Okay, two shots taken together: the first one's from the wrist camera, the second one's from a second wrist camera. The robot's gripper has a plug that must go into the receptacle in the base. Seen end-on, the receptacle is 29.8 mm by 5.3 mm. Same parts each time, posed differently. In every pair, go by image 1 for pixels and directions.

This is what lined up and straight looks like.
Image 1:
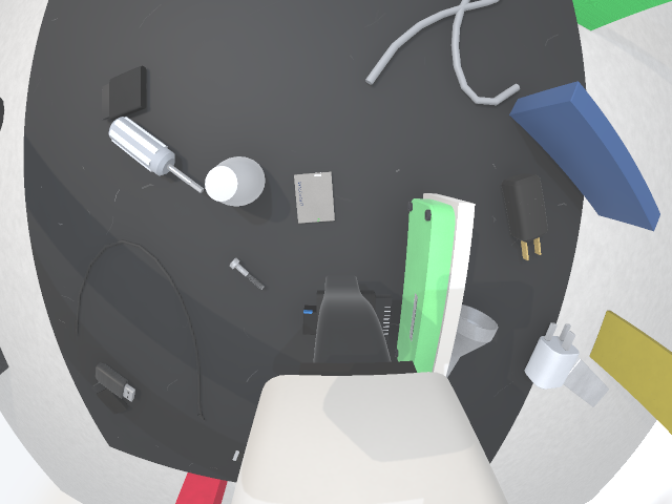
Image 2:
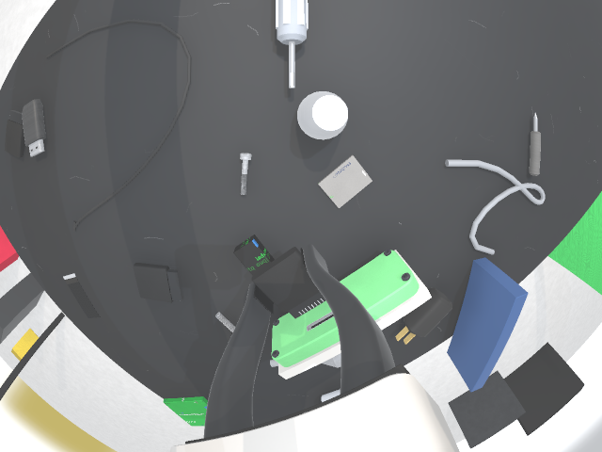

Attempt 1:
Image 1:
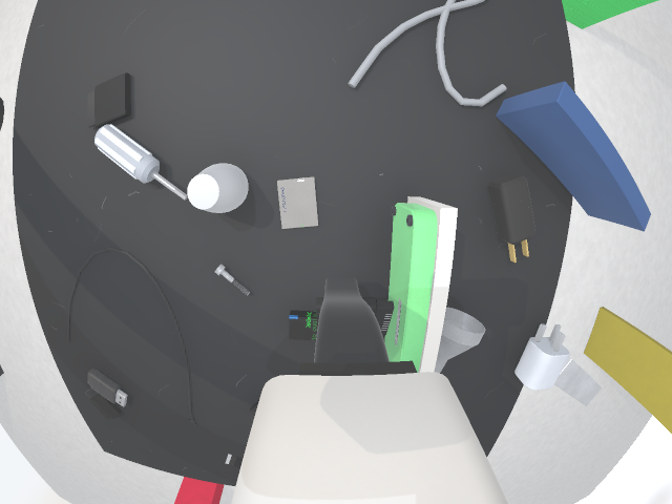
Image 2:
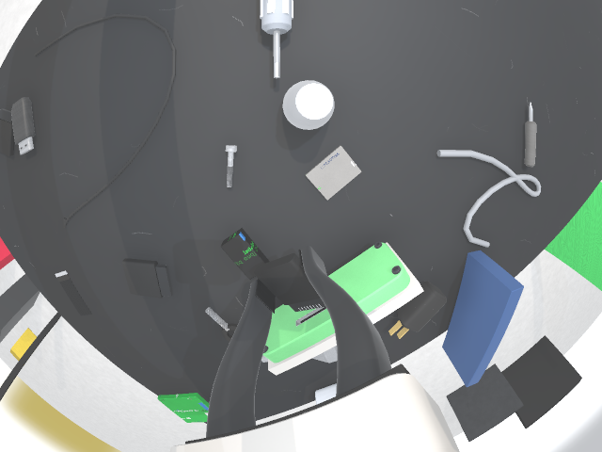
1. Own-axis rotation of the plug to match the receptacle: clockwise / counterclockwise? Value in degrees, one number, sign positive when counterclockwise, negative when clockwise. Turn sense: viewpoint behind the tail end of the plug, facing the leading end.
28
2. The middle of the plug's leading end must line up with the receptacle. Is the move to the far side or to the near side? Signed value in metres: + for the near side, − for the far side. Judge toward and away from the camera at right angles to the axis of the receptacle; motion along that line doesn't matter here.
-0.0013
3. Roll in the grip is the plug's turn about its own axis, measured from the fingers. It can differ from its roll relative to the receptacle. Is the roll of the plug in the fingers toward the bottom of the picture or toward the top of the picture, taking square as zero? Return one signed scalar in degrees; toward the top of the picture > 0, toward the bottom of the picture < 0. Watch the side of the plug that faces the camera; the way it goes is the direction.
-28

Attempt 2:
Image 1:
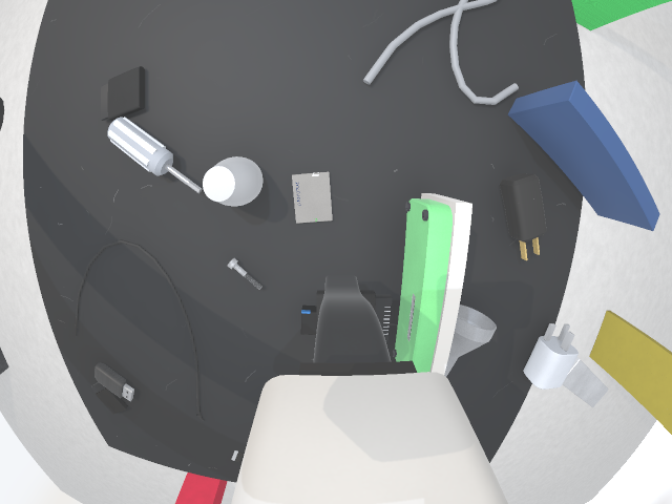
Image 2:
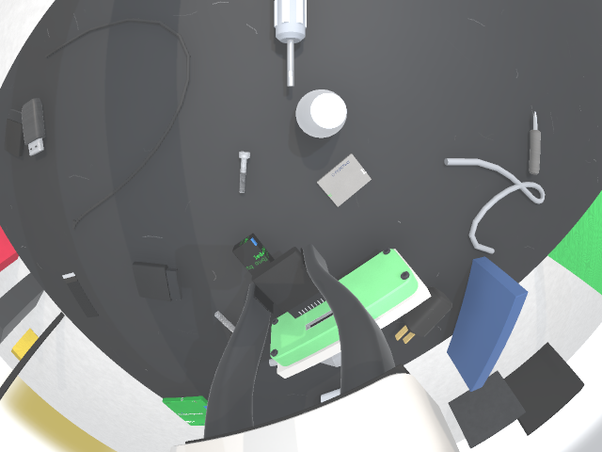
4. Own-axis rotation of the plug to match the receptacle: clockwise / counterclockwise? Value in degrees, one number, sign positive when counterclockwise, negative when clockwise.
0
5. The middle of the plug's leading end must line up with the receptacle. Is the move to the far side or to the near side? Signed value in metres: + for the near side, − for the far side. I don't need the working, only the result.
0.0000
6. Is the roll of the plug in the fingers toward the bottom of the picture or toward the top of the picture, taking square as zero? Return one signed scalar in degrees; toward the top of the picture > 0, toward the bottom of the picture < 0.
0

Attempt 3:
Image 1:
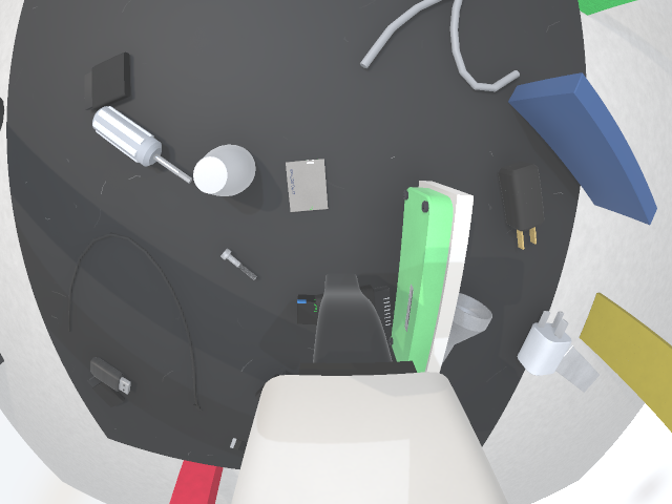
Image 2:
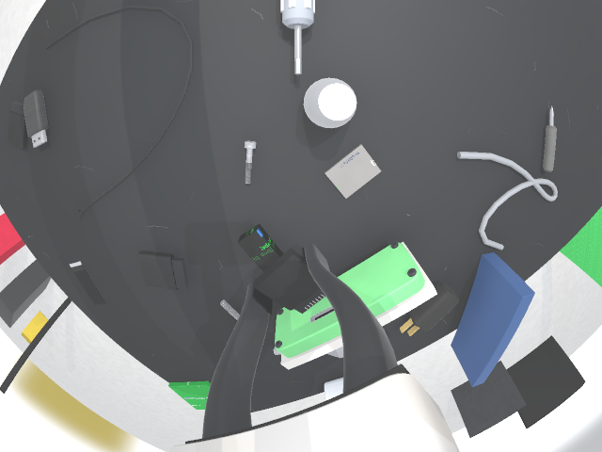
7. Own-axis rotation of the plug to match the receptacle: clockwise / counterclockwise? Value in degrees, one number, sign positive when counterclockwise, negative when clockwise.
-4
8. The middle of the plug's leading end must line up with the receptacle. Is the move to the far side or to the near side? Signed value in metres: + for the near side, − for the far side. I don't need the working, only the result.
0.0035
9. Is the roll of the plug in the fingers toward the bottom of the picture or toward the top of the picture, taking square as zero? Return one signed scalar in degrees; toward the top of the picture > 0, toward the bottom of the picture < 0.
0

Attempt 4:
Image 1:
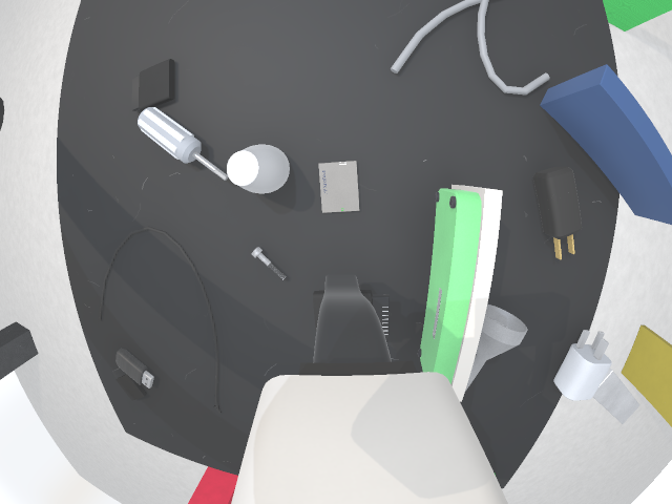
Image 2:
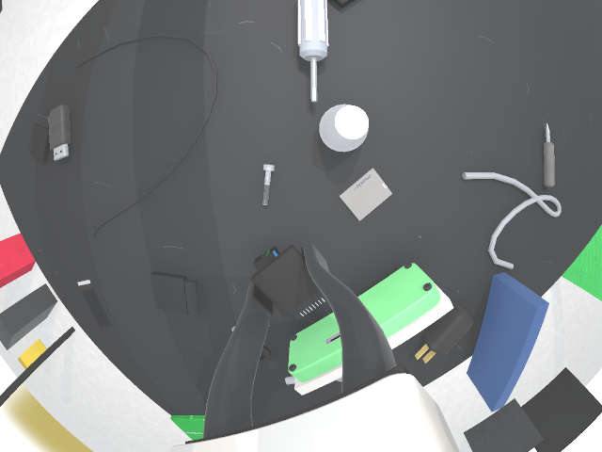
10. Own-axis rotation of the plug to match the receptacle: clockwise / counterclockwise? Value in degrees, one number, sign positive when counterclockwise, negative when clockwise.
1
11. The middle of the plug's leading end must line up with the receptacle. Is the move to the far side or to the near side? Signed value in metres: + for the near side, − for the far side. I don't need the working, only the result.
0.0065
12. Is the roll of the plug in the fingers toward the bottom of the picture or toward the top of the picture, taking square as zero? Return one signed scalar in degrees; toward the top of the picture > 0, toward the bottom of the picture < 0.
0
